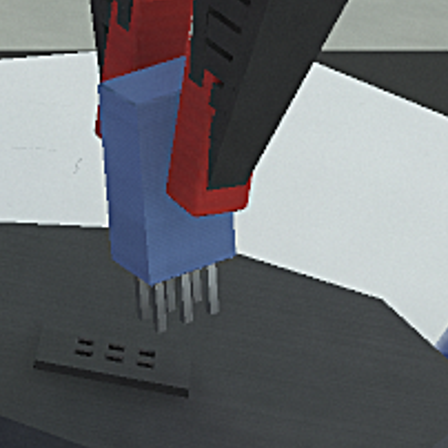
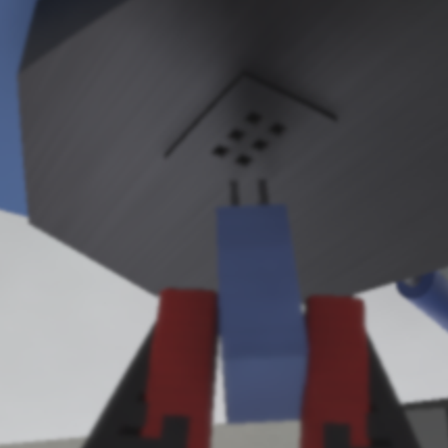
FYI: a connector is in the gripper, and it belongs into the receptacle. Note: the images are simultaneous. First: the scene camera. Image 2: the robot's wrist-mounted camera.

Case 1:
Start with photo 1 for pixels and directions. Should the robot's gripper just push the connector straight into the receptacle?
No. Tilt the connector's tail end 13° to the right and 10° away from the viewer, pivoting on its tip. Turn it 35° clockwise, as seen from its tail end. Shift the connector 6 mm to the left and 4 mm toward the viewer. Then push it straight in.
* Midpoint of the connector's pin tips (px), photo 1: (178, 315)
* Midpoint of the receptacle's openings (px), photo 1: (115, 352)
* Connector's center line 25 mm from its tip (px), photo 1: (163, 115)
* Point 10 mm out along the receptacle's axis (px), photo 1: (129, 270)
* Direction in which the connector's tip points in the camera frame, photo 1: [0.11, 0.92, 0.38]
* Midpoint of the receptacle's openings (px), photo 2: (248, 140)
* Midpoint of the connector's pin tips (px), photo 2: (248, 204)
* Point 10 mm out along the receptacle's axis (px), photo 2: (253, 206)
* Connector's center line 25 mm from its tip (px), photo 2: (261, 357)
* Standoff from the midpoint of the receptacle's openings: 4 mm
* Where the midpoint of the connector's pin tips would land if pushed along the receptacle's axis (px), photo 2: (246, 178)
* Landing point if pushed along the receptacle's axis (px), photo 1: (171, 350)
